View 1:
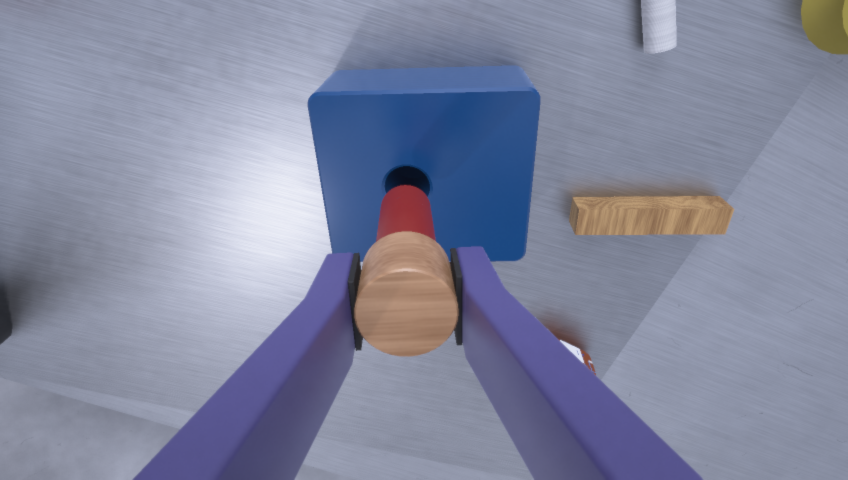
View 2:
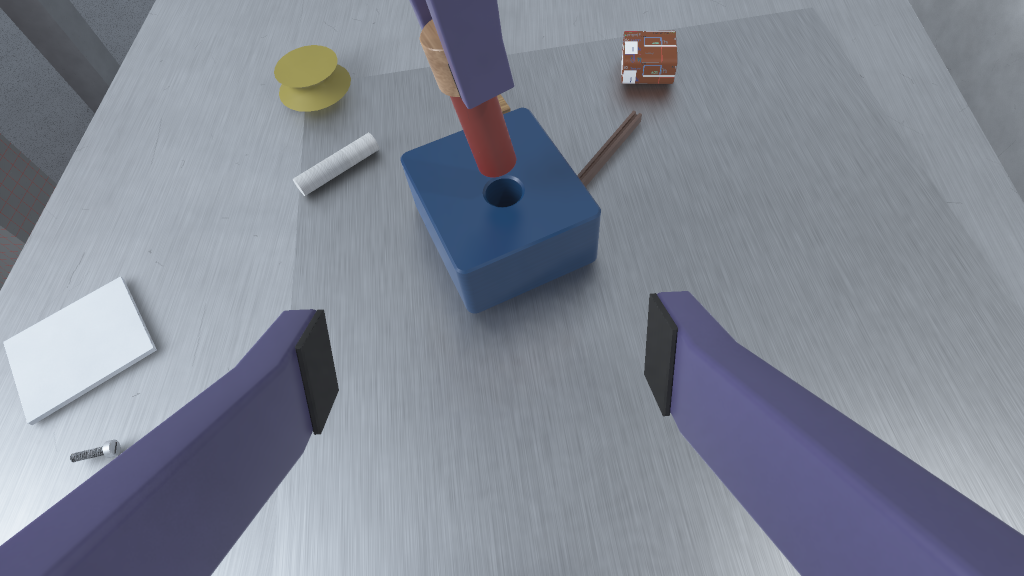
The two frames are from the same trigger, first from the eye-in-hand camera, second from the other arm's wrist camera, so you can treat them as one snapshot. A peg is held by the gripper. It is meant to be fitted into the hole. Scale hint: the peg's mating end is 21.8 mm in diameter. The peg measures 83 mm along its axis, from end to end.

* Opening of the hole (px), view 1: (407,188)
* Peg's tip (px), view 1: (405,209)
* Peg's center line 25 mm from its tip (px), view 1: (405,231)
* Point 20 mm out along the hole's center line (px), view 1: (403,207)
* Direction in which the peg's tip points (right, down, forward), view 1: [-0.04, -0.41, 0.91]
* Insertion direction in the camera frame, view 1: [0.04, -0.53, 0.85]
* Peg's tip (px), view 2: (497,162)
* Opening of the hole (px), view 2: (503,191)
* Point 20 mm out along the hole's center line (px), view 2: (500,167)
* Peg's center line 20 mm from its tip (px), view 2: (487,135)
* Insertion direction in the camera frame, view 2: [0.08, 0.51, 0.85]
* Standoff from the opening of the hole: 23.4 mm
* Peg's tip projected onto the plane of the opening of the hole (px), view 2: (501,190)
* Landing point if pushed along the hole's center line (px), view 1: (409,186)
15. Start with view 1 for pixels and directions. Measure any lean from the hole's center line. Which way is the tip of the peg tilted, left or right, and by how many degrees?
Left, 3 degrees
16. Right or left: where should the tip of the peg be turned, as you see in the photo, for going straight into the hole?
right
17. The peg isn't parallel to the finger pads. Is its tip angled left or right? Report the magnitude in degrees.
0°
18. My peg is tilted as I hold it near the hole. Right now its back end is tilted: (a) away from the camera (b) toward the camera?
b
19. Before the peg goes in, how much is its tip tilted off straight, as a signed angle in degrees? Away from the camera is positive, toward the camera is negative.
+8°
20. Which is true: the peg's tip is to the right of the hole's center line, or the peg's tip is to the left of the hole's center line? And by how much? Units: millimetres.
Right, 1.0 mm
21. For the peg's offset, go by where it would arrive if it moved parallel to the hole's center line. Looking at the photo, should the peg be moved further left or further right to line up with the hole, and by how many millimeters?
Further left, 1.0 mm
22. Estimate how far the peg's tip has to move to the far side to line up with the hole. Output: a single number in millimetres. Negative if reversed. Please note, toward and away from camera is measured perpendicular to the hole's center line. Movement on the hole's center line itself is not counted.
1.3
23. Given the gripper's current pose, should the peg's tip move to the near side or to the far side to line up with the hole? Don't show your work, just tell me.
Far side
